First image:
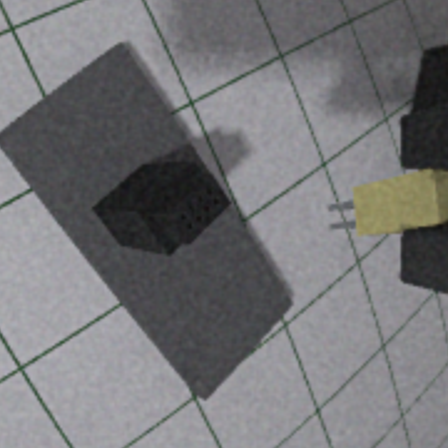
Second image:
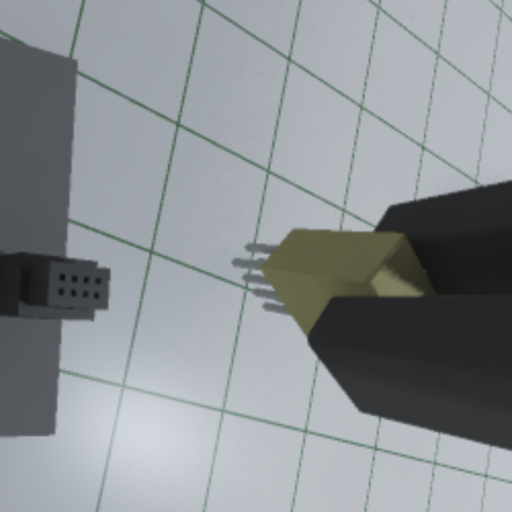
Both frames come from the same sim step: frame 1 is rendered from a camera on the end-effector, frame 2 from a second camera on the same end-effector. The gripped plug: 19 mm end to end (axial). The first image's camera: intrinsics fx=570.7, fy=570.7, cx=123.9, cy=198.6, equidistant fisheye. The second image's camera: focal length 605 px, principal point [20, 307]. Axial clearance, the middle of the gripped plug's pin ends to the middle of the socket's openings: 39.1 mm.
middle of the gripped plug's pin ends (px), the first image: [350, 217]

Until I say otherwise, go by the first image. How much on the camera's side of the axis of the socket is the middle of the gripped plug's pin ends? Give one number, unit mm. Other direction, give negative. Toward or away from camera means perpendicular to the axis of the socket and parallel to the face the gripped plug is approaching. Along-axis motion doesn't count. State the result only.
0.0

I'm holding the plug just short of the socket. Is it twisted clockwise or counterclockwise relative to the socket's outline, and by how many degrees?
Clockwise, 39 degrees.
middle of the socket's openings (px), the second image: [80, 286]

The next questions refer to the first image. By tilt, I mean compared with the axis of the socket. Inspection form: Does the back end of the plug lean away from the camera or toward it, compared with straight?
The back end leans 3° toward the camera.

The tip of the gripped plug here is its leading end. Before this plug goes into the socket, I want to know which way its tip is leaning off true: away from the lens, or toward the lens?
Away from the lens
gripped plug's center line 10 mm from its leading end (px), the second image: [326, 287]
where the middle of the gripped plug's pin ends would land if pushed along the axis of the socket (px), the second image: [79, 286]
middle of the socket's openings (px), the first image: [200, 208]
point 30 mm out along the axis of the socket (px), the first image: [306, 214]
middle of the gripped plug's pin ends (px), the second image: [256, 277]
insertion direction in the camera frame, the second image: [-0.46, 0.00, 0.89]
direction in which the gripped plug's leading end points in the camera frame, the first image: [-0.37, 0.15, 0.92]
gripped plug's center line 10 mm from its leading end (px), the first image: [404, 207]
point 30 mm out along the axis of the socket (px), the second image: [202, 280]
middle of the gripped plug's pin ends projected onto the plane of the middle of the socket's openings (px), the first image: [200, 208]

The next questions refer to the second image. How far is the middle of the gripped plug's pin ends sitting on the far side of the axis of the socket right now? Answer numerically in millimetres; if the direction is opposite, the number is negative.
-0.1

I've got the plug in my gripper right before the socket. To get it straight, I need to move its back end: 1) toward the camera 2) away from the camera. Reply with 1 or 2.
2

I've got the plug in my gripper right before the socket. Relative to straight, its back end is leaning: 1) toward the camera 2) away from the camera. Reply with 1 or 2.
1
